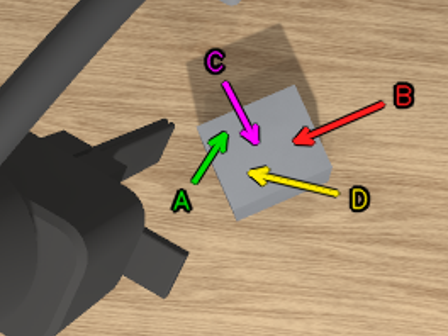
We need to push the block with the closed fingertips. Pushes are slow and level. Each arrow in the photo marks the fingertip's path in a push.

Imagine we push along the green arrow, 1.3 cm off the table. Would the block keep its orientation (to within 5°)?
No
